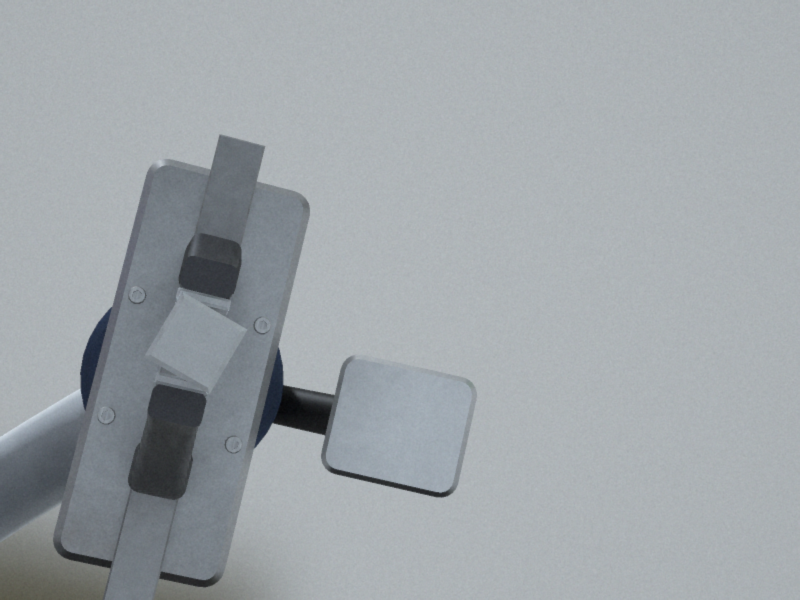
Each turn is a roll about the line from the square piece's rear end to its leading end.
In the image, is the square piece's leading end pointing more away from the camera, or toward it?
toward
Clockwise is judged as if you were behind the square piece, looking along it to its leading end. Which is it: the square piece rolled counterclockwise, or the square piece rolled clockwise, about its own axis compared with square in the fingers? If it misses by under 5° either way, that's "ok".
counterclockwise
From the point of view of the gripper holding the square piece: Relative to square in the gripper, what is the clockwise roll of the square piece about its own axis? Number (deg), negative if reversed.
-17
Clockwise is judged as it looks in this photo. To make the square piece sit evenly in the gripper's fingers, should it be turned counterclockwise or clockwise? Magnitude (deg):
counterclockwise, 17°
